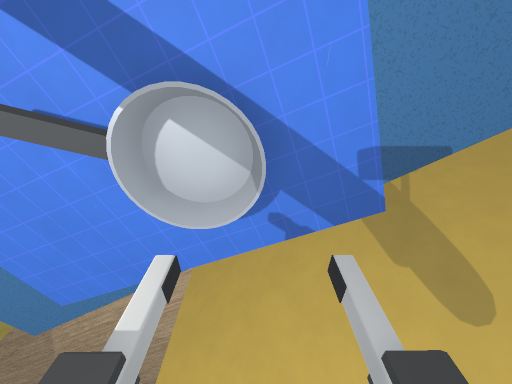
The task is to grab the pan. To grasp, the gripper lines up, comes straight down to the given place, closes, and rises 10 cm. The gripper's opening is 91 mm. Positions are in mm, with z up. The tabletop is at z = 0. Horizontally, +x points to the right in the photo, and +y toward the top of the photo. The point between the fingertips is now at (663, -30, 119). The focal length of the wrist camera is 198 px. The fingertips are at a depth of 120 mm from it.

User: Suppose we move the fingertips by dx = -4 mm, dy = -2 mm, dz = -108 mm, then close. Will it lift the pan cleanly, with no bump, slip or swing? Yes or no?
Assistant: No

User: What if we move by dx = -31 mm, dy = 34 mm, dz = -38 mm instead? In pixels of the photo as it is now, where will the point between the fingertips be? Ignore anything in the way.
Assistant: (208, 183)

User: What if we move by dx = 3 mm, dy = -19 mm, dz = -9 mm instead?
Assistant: (259, 271)
